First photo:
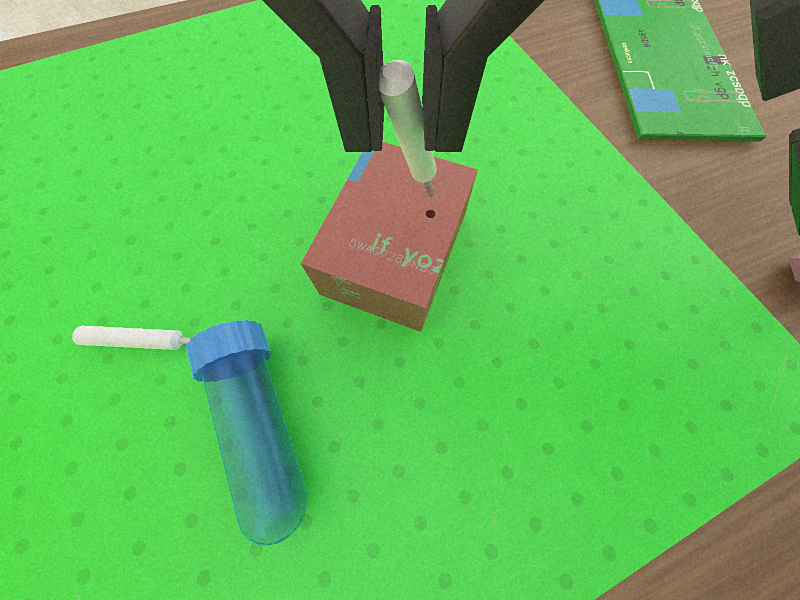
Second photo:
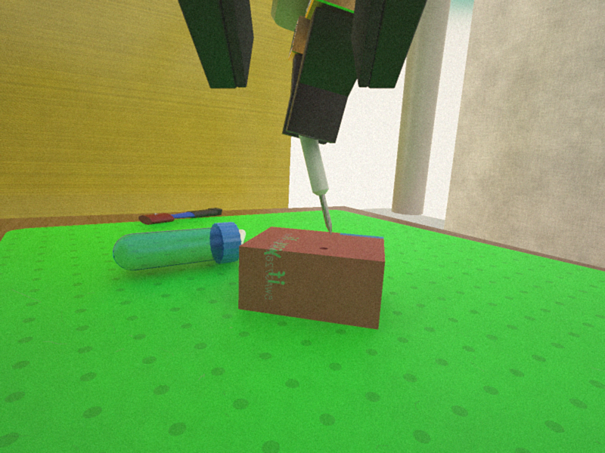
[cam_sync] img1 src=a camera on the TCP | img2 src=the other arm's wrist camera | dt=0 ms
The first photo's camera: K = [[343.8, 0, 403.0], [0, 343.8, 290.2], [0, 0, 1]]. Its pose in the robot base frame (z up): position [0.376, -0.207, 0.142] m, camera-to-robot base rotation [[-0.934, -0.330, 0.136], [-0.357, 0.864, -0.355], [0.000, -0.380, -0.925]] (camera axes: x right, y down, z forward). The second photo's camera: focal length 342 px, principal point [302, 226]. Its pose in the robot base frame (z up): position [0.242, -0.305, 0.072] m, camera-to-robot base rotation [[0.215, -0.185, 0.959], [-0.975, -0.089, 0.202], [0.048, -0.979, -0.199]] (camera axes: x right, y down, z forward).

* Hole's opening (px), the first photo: [430, 213]
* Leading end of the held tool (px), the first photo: [432, 196]
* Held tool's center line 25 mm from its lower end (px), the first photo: [421, 164]
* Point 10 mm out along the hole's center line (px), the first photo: [432, 197]
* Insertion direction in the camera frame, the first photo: [0.00, 0.38, 0.93]
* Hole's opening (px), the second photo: [323, 248]
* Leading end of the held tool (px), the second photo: [331, 234]
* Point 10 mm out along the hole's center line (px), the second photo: [325, 227]
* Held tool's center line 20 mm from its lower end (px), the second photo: [321, 192]
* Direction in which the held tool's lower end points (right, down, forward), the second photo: [0.23, 0.97, 0.03]
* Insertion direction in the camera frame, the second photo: [-0.05, 0.98, 0.20]
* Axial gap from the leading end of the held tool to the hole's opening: 6.5 mm
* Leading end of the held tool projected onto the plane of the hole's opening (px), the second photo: [330, 248]
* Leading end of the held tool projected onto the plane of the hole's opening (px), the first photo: [430, 207]
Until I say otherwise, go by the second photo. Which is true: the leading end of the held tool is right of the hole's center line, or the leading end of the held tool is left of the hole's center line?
Right
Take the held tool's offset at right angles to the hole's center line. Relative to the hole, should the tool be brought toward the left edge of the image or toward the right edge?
It should be brought toward the left edge.
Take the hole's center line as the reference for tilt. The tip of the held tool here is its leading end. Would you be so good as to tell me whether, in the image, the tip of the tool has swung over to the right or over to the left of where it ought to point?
It has swung 17° over to the right.
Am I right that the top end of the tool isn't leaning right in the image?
Yes
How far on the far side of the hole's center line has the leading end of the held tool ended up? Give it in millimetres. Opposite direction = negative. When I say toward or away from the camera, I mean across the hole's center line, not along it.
0.5
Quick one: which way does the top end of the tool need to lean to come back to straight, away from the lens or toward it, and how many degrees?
Toward the lens, 8°
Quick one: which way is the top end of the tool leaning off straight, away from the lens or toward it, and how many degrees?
Away from the lens, 8°
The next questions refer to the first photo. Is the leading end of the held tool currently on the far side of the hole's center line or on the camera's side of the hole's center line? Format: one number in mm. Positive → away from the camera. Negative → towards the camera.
3.0
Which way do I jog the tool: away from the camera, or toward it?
toward
